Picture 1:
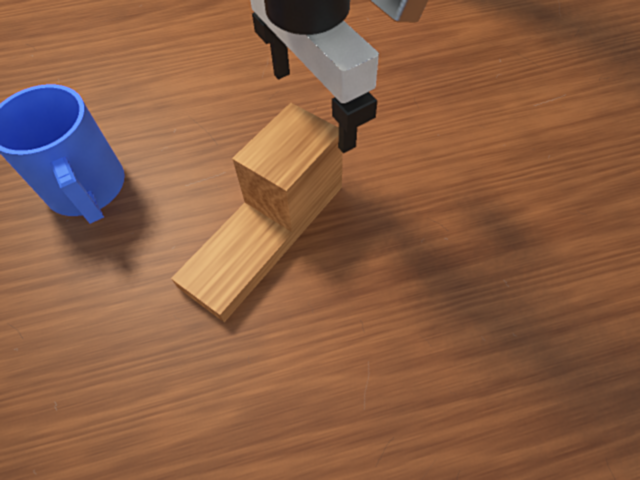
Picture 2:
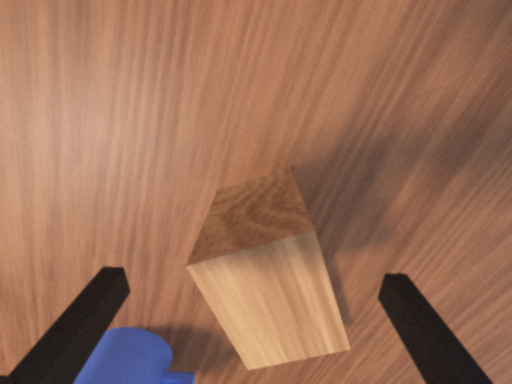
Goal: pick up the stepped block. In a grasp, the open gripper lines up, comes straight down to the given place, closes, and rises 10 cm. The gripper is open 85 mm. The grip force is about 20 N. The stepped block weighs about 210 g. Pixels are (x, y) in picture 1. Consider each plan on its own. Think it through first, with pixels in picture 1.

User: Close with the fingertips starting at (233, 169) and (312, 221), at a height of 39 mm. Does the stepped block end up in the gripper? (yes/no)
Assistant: Way in: clear.
The fingers overlap it by 35 mm from their tips.
Width at the pads: 51 mm
Once gripped, the pads press on it head-on.
Weight: about 210 g
Center of mass: (280, 192), 10 mm horizontally from the middle of where it's gripped
The pads can hold that.
Answer: yes

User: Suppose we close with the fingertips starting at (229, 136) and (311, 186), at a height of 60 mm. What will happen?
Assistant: Way in: clear.
The fingers overlap it by 14 mm from their tips.
Width at the pads: 51 mm
Once gripped, the pads press on it head-on.
Weight: about 210 g
Center of mass: (280, 192), 4 mm horizontally from the middle of where it's gripped
The pads can hold that.
Answer: It's held firmly, and lifts cleanly.

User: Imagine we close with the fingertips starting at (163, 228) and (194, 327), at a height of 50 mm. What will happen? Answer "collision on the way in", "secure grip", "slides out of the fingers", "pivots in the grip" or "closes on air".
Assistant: Way in: clear.
Between the pads: nothing. They close 34 mm short of it.
Answer: closes on air

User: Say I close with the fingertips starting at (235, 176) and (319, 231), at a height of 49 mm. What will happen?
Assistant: Way in: clear.
The fingers overlap it by 25 mm from their tips.
Width at the pads: 51 mm
Once gripped, the pads press on it head-on.
Weight: about 210 g
Center of mass: (280, 192), 18 mm horizontally from the middle of where it's gripped
The pads can hold that.
Answer: It's held firmly, and lifts cleanly.

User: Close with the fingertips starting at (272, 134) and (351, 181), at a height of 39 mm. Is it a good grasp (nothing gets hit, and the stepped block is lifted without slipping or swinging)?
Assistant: Way in: clear.
The fingers overlap it by 35 mm from their tips.
Width at the pads: 51 mm
Once gripped, the pads press on it head-on.
Weight: about 210 g
Center of mass: (280, 192), 39 mm horizontally from the middle of where it's gripped
The pads can hold that.
Answer: Yes.

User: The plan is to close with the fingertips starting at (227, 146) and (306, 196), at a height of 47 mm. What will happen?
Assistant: Way in: clear.
The fingers overlap it by 27 mm from their tips.
Width at the pads: 51 mm
Once gripped, the pads press on it head-on.
Weight: about 210 g
Center of mass: (280, 192), 2 mm horizontally from the middle of where it's gripped
The pads can hold that.
Answer: It's held firmly, and lifts cleanly.
